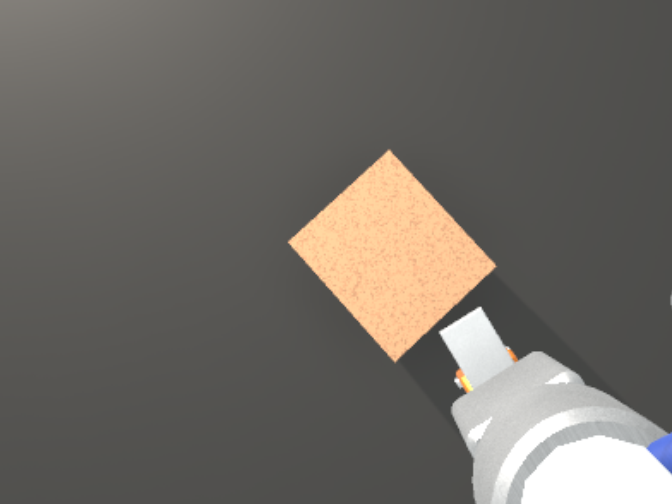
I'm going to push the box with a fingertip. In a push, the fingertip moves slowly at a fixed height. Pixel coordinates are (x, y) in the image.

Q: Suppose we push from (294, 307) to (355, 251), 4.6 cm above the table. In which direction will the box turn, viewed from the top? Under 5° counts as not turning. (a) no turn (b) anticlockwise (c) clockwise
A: c
